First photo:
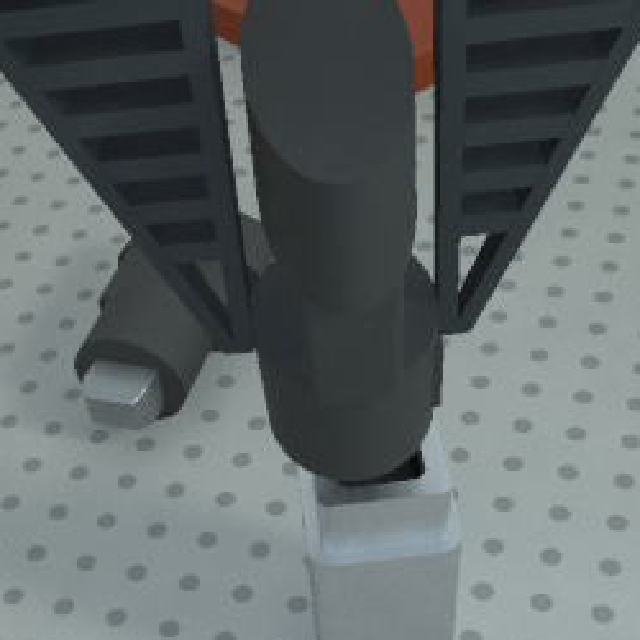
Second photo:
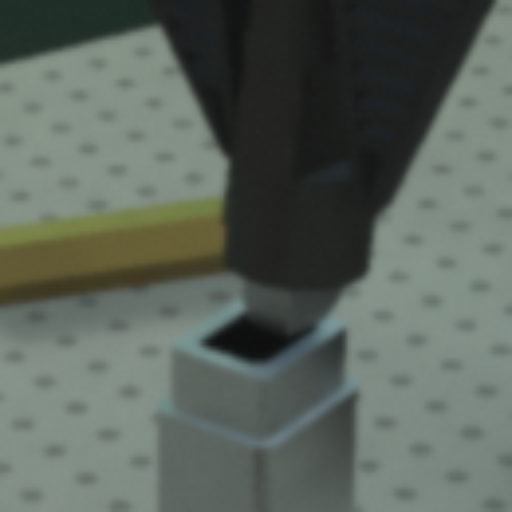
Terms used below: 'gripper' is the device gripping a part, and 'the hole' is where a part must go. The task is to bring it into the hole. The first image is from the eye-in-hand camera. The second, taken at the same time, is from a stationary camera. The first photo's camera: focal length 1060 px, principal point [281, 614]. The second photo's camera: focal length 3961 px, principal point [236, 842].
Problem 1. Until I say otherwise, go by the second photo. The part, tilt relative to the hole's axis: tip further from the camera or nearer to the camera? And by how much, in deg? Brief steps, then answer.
If it were straight, the part would be seen about 62° from end-on
It's seen about 67° from end-on
Its tail end leans 67 - 62 = 5° further from the camera, so its tip points nearer to the camera
Final answer: nearer, 5°

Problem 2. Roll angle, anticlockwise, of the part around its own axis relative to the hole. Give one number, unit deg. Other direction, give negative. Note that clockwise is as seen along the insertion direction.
-1

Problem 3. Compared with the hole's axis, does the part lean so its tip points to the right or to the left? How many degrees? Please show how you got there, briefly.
Tip at [288, 320]
30 mm back along its center line: [312, 135]
If it were straight, that would be at [292, 141]
The difference has a component of 20.0 px to the right
At about 6.69 px/mm, that's 20.0 / 6.69 = 3.0 mm
Its tail end leans asin(3.0 / 30) = 6° that way, so its tip points to the left
Final answer: left, 6°

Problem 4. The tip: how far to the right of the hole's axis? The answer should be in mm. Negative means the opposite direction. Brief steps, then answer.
Tip at [288, 320], hole at [259, 334]
Gap along the axis ≈ 2.3 mm
Pushed straight in, it lands at [288, 333]
Its miss has a component of 29.2 px to the right
Scale that way ≈ 6.5 px/mm
Offset = 29.2 / 6.5 = 4.5 mm
Final answer: +4.5
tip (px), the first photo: [352, 446]
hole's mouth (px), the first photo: [374, 439]
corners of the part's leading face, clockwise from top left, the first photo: [323, 420], [373, 413], [382, 474], [331, 480]
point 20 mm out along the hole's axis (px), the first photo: [372, 328]
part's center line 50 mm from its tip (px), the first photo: [331, 143]
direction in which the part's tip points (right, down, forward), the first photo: [0.10, 0.45, 0.89]
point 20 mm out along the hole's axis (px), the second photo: [261, 217]
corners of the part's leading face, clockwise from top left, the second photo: [250, 321], [289, 304], [326, 319], [288, 336]
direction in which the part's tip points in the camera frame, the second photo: [-0.11, 0.86, 0.50]
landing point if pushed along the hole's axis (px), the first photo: [353, 457]
